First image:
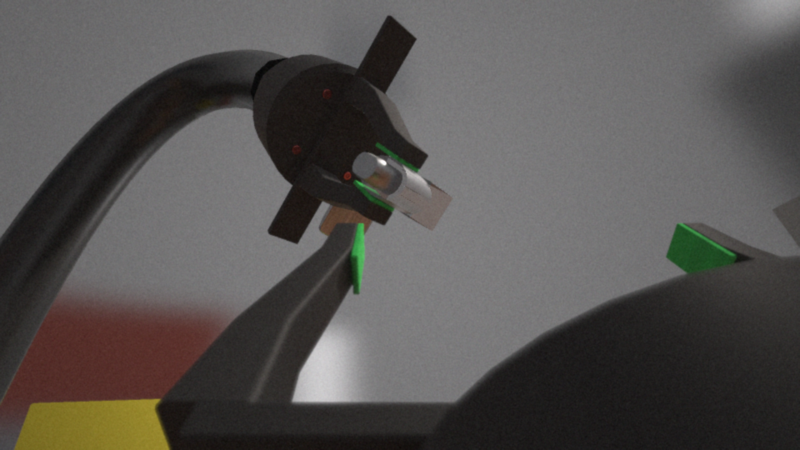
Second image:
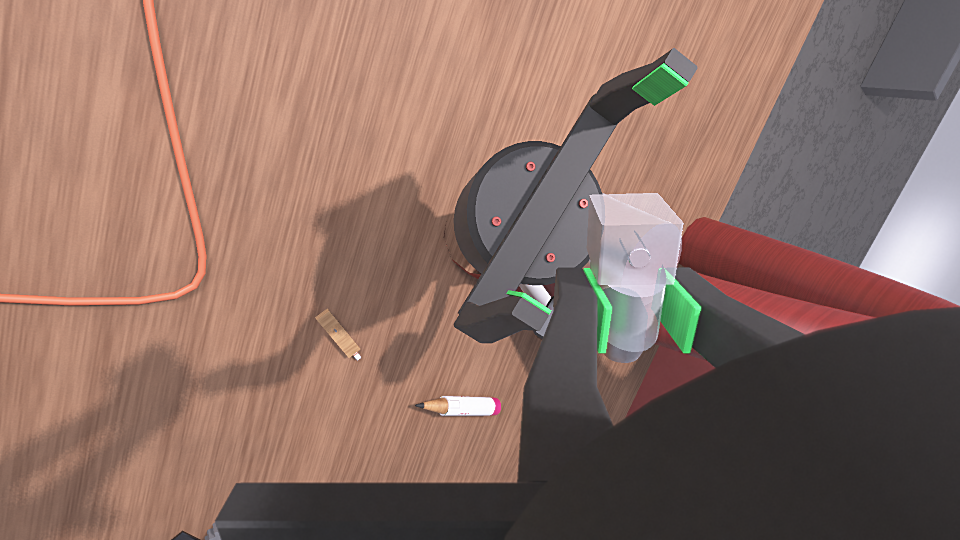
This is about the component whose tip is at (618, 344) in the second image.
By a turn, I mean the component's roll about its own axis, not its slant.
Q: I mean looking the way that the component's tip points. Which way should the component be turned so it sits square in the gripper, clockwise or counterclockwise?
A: counterclockwise
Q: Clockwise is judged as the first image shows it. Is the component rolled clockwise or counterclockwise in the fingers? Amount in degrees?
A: counterclockwise, 5 degrees
